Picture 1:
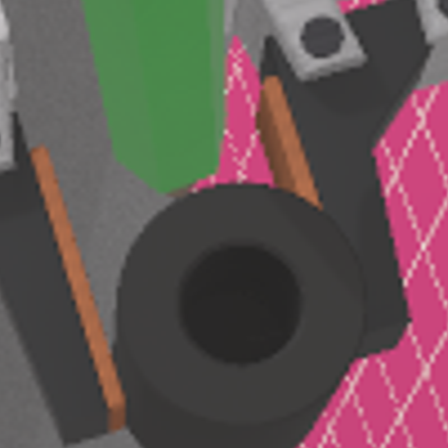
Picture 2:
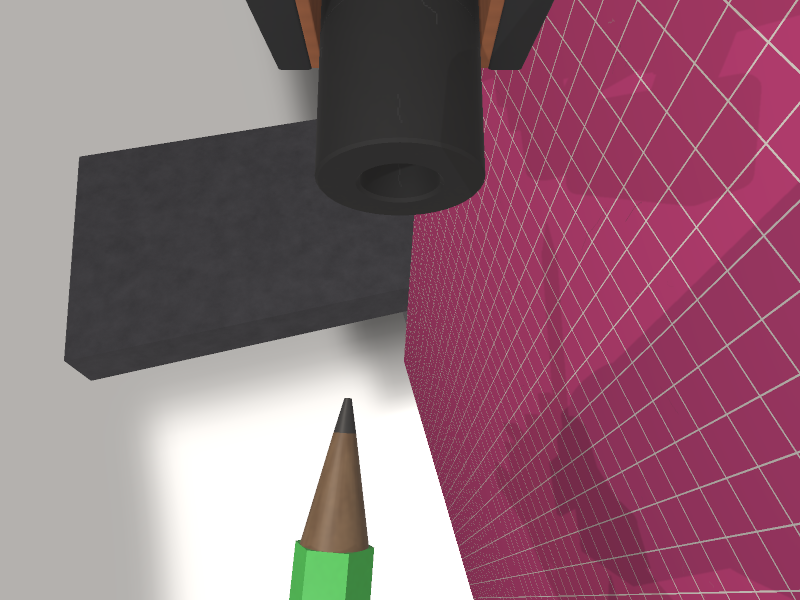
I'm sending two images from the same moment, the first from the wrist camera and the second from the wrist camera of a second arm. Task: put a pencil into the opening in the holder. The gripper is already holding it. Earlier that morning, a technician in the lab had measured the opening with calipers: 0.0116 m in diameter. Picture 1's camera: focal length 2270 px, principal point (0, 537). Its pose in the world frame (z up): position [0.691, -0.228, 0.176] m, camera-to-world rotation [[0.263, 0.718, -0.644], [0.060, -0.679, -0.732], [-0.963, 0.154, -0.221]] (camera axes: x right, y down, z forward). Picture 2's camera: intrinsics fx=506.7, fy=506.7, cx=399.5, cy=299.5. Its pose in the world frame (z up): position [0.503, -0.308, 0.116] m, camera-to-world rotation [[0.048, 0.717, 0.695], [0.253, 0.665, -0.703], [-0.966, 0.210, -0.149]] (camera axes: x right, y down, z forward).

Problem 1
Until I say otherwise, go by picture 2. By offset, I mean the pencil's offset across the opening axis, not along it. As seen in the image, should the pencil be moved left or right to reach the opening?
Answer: Right

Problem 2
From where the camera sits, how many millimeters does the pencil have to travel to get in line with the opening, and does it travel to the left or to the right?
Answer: 6.5 mm, to the right

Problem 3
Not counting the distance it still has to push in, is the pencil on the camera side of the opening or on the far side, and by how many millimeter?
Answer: On the camera side, 4.3 mm.

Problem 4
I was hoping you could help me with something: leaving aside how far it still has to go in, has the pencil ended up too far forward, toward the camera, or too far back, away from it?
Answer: forward

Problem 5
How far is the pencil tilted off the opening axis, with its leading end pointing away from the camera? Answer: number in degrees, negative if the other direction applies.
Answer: 1

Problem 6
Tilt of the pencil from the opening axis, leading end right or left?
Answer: right

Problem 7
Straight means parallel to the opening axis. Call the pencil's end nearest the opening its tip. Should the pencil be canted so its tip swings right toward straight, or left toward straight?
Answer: Left
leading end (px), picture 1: (178, 195)
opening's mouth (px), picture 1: (242, 303)
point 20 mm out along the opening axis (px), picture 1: (258, 253)
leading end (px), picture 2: (348, 398)
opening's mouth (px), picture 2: (400, 184)
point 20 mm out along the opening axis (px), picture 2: (400, 323)
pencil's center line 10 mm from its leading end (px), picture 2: (340, 485)
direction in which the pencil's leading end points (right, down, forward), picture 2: [0.07, -0.97, 0.24]
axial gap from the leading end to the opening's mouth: 29.9 mm
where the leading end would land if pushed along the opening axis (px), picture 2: (353, 169)
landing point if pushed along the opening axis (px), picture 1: (165, 277)

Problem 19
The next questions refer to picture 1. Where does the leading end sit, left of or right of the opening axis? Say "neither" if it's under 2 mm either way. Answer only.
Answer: left

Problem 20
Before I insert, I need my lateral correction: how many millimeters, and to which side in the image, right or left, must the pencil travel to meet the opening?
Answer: 7.3 mm, right
